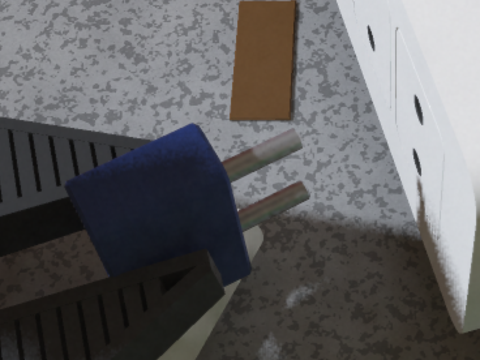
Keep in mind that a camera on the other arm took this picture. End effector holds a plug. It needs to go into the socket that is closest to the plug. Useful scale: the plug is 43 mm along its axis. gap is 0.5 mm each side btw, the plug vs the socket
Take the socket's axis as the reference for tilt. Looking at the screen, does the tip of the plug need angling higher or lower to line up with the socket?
Lower
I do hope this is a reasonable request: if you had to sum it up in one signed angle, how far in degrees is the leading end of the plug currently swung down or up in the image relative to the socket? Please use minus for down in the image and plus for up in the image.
+11.6°
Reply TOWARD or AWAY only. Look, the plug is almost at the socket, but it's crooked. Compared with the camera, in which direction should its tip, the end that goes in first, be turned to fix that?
TOWARD
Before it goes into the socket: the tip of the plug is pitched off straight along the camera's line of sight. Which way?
Away from the lens
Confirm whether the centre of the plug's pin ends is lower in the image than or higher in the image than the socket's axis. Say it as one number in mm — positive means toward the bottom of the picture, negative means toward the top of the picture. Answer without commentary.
-0.4
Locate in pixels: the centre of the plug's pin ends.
(303, 163)
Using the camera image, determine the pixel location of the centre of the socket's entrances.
(417, 137)
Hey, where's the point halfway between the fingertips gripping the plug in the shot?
(203, 218)
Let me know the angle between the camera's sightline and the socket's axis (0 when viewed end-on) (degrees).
79.7°
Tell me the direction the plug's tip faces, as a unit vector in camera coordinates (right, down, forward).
[0.86, -0.44, 0.27]
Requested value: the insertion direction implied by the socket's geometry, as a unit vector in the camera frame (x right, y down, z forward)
[0.96, -0.25, 0.15]
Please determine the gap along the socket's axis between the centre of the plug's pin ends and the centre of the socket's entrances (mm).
23.8 mm
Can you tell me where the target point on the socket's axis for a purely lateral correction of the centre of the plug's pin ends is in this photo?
(303, 166)
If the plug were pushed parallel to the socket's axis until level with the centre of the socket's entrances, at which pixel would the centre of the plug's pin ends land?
(417, 134)
